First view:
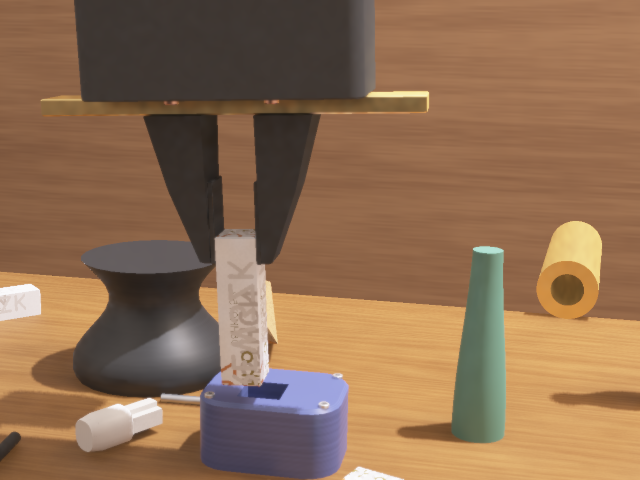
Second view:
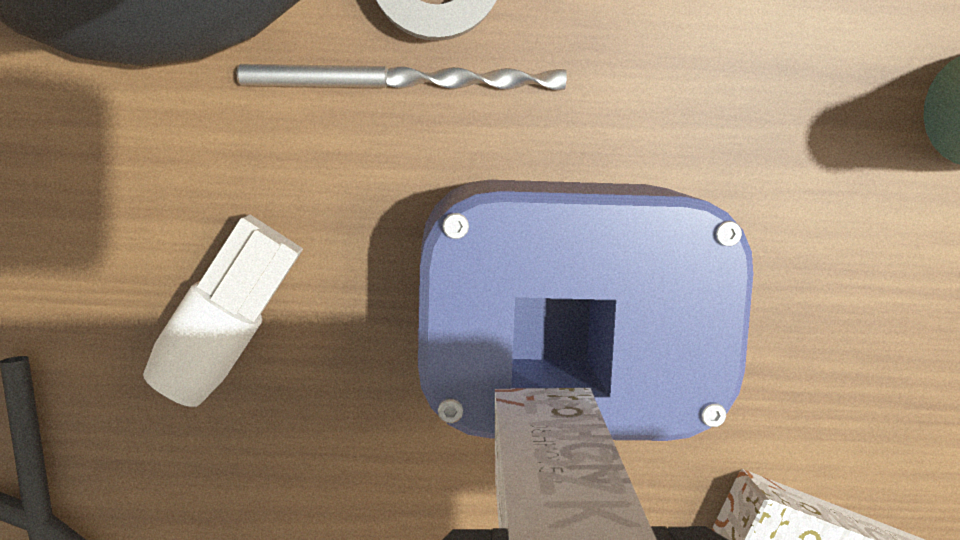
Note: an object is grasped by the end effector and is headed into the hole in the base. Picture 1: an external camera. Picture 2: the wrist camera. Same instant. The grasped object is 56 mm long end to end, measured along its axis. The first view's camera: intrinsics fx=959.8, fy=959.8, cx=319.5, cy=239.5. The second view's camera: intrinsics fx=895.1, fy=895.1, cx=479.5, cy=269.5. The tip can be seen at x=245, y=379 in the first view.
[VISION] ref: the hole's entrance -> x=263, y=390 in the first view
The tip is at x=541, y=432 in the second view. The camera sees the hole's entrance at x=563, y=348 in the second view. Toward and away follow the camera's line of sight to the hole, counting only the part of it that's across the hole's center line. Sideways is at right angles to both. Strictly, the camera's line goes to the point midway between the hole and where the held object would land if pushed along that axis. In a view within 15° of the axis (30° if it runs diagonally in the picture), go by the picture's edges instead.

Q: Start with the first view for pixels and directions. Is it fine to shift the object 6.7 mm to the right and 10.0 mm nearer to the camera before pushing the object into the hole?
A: No. That move goes the wrong way. Tilt the object's back end 2° to the right, pivoting on its tip. Turn it 2° clockwise, as seen from its back end. Shift the object 6.7 mm to the right and 10.0 mm further from the camera. Then slide it straight in.
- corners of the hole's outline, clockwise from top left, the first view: x=248, y=380, x=289, y=384, x=279, y=399, x=236, y=396
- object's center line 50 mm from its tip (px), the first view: x=240, y=248
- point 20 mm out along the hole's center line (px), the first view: x=263, y=340
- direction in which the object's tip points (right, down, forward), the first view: [0.02, 0.98, 0.22]
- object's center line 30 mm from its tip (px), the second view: x=561, y=519
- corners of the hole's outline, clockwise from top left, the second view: x=515, y=297, x=616, y=299, x=610, y=397, x=510, y=395
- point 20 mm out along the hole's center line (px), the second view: x=583, y=384
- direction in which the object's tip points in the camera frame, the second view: [-0.01, -0.18, 0.98]
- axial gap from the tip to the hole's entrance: 8.4 mm
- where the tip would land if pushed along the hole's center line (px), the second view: x=535, y=414
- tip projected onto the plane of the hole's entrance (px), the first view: x=245, y=400
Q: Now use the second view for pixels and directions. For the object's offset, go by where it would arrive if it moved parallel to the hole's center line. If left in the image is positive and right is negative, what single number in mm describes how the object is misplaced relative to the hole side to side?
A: +8.5 mm
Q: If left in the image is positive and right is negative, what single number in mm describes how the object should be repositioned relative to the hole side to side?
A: -8.5 mm
